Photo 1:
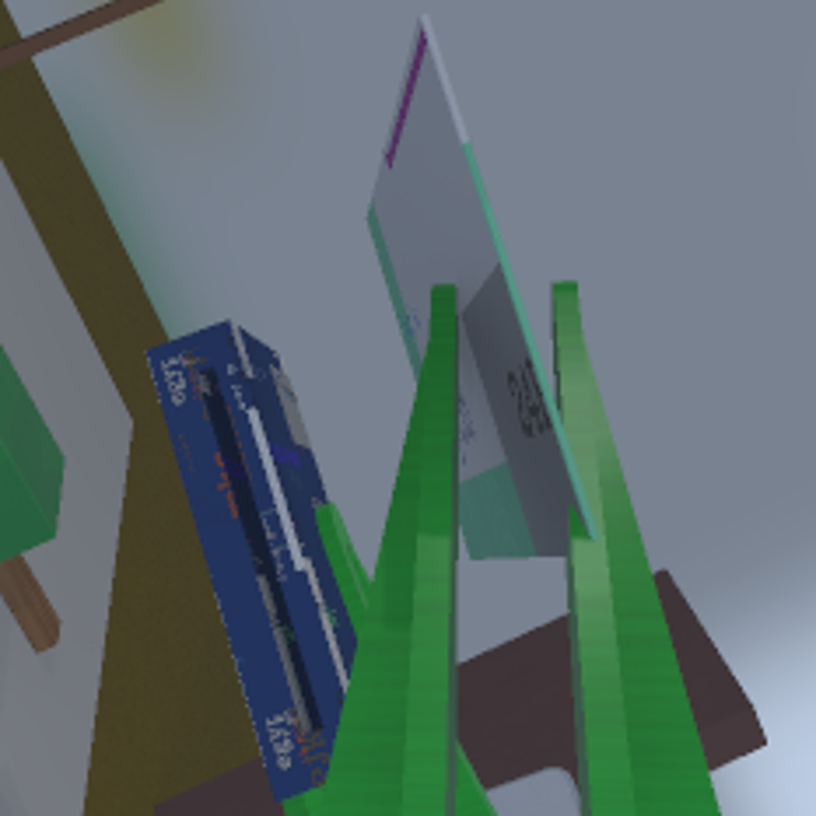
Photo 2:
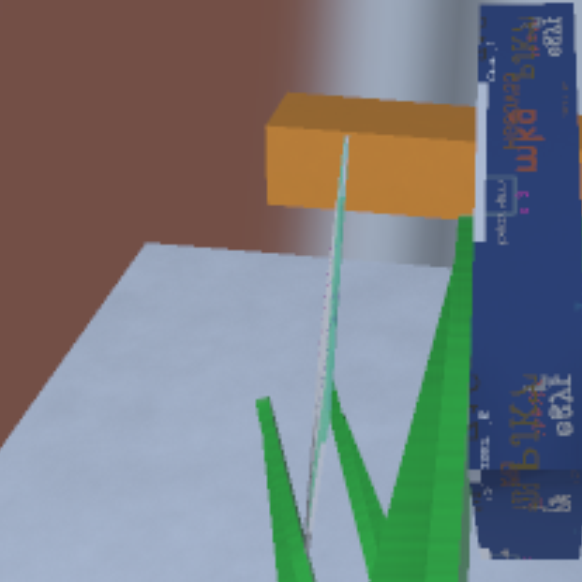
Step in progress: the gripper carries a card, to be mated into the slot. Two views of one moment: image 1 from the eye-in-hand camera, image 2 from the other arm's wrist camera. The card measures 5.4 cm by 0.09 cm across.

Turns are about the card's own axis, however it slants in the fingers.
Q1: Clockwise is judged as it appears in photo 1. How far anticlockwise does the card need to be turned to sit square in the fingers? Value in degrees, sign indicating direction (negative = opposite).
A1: -17

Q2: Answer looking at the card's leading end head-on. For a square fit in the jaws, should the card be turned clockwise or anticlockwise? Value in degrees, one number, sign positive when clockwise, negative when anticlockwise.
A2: -17

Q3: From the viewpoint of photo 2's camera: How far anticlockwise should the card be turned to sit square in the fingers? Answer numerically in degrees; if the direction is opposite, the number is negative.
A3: 17

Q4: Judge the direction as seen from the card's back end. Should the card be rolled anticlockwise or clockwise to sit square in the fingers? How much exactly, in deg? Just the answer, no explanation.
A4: clockwise, 17°
